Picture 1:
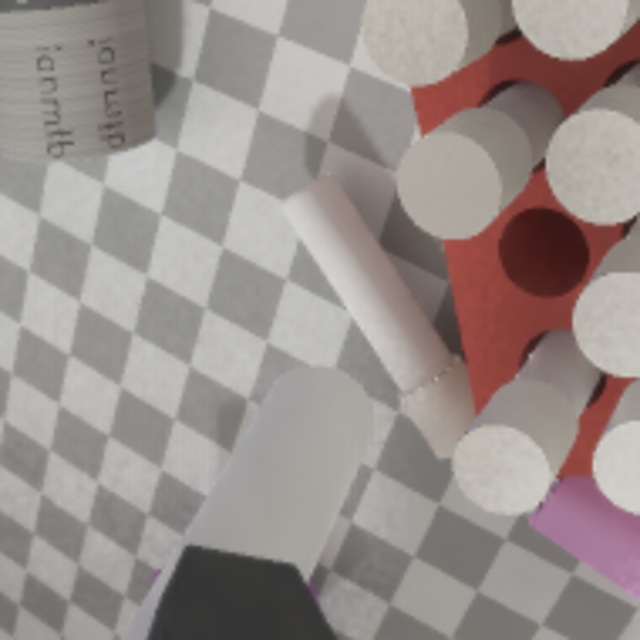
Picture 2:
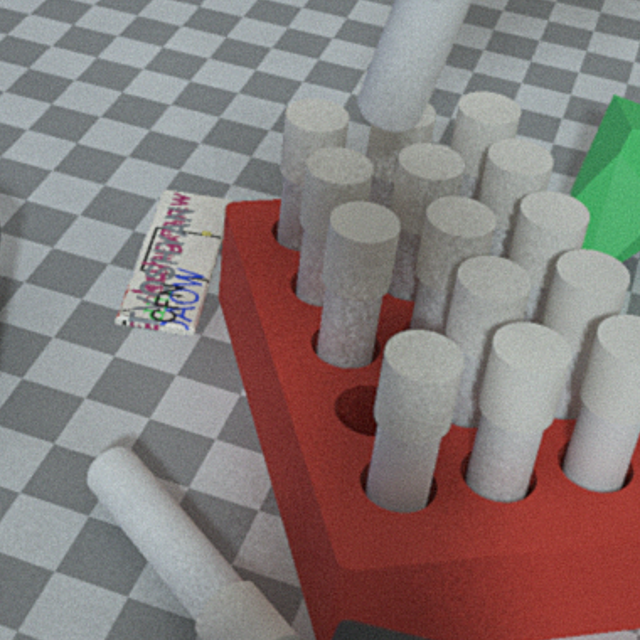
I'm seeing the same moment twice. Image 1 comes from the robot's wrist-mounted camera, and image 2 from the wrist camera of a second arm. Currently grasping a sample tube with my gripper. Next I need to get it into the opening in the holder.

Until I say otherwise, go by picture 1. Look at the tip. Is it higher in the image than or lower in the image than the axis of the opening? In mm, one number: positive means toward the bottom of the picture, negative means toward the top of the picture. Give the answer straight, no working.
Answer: -5.0

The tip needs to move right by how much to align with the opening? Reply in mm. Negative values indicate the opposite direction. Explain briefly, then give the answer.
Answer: Tip at [324, 406], opening at [543, 253]
Gap along the axis ≈ 68.0 mm
Pushed straight in, it lands at [511, 216]
Its miss has a component of 35.8 px left
Scale that way ≈ 6.05 px/mm
Offset = 35.8 / 6.05 = 5.9 mm
Answer: 5.9

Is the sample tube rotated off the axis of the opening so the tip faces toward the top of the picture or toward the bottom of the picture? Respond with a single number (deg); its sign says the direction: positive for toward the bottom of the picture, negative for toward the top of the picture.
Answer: -7

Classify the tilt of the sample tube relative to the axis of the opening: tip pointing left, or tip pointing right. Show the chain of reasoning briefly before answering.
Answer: Tip at [324, 406]
20 mm back along its center line: [262, 528]
If it were straight, that would be at [227, 498]
The difference has a component of 34.5 px right
At about 9.86 px/mm, that's 34.5 / 9.86 = 3.5 mm
Its rear end leans asin(3.5 / 20) = 10° that way, so its tip points left
Answer: Left
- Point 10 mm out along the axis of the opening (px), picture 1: [526, 275]
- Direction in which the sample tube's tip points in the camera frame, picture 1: [0.40, -0.38, 0.84]
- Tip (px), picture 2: [387, 111]
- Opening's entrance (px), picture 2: [370, 410]
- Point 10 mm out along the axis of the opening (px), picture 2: [377, 374]
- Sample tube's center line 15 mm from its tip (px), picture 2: [414, 46]
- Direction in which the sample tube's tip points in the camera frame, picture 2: [-0.23, 0.67, 0.70]
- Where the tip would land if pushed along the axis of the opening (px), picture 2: [343, 390]
